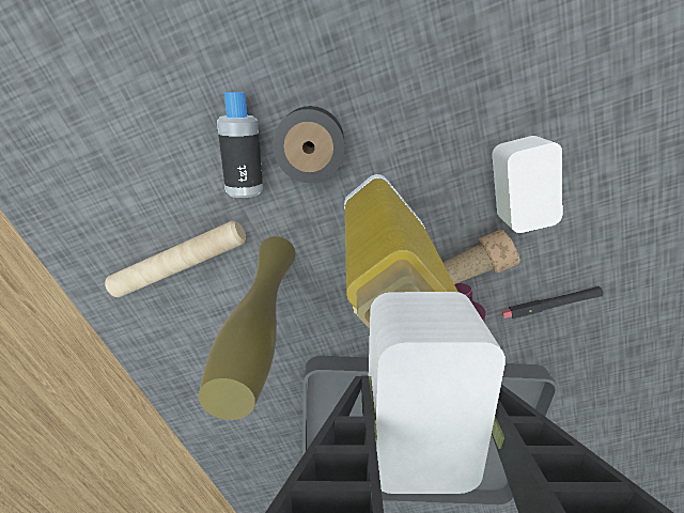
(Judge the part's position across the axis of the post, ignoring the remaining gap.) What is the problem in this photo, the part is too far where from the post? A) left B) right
A
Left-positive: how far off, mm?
3.3 mm
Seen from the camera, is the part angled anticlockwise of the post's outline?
No
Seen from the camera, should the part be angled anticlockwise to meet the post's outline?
Yes
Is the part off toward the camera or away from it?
toward
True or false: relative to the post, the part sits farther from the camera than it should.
False
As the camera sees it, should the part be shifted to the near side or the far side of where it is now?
the far side
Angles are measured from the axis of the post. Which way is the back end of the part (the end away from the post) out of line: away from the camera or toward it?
Toward it
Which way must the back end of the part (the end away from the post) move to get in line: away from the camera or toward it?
Away from the camera
